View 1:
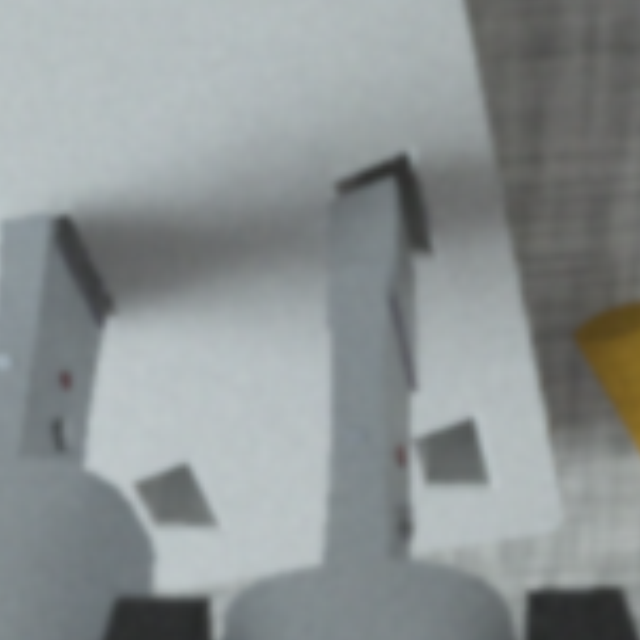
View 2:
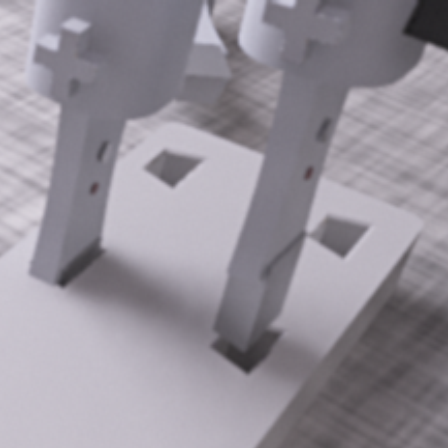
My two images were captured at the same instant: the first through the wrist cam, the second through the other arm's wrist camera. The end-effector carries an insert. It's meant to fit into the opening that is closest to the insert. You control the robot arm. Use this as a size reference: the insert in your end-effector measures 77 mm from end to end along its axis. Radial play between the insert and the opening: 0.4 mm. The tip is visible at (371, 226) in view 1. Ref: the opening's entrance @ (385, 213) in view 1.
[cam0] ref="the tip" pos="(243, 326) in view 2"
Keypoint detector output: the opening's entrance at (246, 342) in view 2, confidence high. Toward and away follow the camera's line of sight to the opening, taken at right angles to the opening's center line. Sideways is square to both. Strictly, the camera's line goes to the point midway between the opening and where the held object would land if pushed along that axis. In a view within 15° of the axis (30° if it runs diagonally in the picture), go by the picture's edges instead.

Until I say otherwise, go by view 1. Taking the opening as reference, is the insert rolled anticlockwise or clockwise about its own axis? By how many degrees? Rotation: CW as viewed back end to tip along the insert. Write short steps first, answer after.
Across its tip, its midline runs from (339, 230) to (403, 223)
Matched to the opening, that would run from (339, 231) to (403, 222)
So it's rolled about 2° clockwise
Answer: Clockwise, 2°
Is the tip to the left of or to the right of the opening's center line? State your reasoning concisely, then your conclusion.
Tip at (371, 226), opening at (385, 213)
Gap along the axis ≈ 2.6 mm
Pushed straight in, it lands at (370, 211)
Its miss has a component of 14.7 px to the left
Scale that way ≈ 8.53 px/mm
Offset = 14.7 / 8.53 = 1.7 mm
Answer: Left
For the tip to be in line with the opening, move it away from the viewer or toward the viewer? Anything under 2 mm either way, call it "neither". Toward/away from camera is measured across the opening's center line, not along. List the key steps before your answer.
View 1: tip at (371, 226), opening at (385, 213)
View 2: tip at (243, 326), opening at (246, 342)
Let g be the gap along the axis, d the offset away from view 1's camera, and s the offset to the right in view 1
s ≈ -1.7 mm
In view 1 it looks 1.5 mm out along the axis: 0.69 g + 0.72 d = 1.5
In view 2 it looks 2.7 mm out along the axis: 0.82 g - 0.54 d - 0.21 s = 2.7
Solving: g = 2.6 mm, d = -0.4 mm
Answer: neither
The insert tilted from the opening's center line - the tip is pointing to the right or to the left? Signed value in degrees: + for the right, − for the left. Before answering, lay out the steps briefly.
Tip at (371, 226)
50 mm back along its center line: (372, 597)
If it were straight, that would be at (394, 594)
The difference has a component of 22.3 px to the left
At about 10.58 px/mm, that's 22.3 / 10.58 = 2.1 mm
Its back end leans asin(2.1 / 50) = 2° that way, so its tip points to the right
Answer: 2
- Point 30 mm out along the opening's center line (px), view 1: (399, 411)
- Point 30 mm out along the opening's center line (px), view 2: (296, 207)
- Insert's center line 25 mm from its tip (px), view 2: (279, 211)
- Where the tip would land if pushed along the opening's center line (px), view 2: (239, 337)
